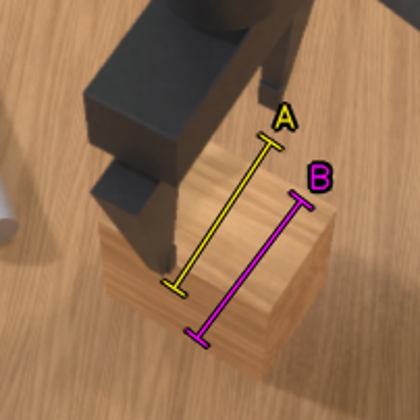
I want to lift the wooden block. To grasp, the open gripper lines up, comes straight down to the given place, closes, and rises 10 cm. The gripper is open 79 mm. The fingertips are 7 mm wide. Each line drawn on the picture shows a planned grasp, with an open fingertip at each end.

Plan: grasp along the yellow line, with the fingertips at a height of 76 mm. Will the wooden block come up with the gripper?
No
